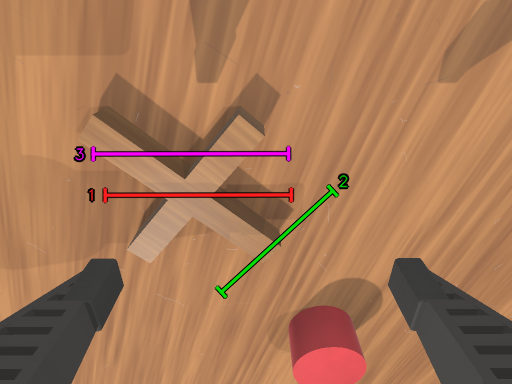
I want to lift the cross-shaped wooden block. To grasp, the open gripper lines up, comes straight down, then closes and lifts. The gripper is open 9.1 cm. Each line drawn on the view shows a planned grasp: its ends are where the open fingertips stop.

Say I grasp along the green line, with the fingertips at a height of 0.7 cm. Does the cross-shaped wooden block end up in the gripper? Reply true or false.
true
